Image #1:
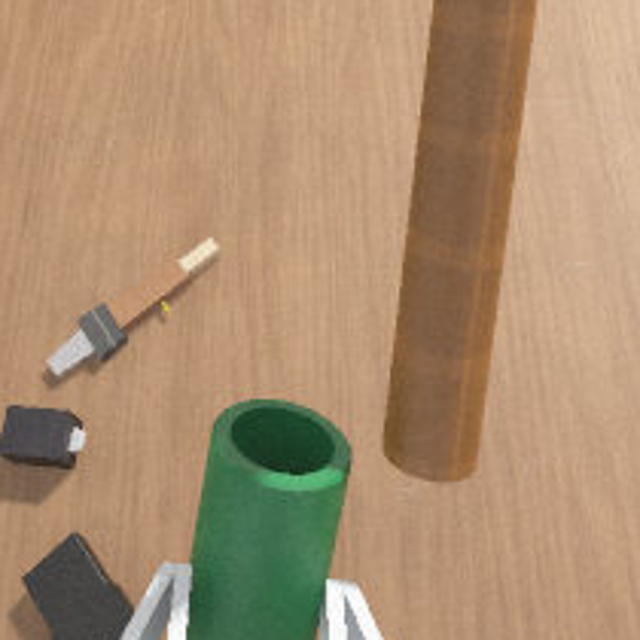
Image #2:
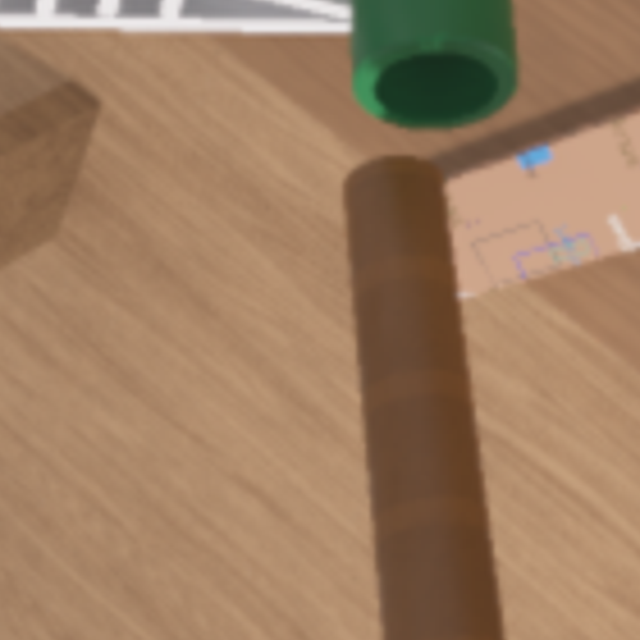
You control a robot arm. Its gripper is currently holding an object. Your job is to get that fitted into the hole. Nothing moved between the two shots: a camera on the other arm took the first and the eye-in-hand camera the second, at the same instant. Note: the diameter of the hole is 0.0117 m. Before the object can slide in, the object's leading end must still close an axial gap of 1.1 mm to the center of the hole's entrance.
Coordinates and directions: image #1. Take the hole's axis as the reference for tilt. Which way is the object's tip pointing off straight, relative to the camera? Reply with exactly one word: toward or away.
toward
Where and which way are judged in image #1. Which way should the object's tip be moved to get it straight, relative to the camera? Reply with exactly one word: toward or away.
away
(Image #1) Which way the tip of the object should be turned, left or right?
It should be turned to the left.
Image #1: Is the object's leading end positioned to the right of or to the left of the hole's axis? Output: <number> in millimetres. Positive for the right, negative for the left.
+15.8
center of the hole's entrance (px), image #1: [282, 439]
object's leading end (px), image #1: [429, 453]
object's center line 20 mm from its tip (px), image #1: [450, 281]
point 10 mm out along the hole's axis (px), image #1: [297, 357]
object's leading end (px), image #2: [393, 184]
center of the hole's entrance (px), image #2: [435, 88]
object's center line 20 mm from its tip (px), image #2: [412, 361]
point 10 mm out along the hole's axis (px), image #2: [441, 180]
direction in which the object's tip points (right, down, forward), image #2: [-0.11, -0.81, 0.57]
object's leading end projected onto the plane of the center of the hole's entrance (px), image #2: [392, 175]
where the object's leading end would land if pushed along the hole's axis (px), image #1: [427, 461]
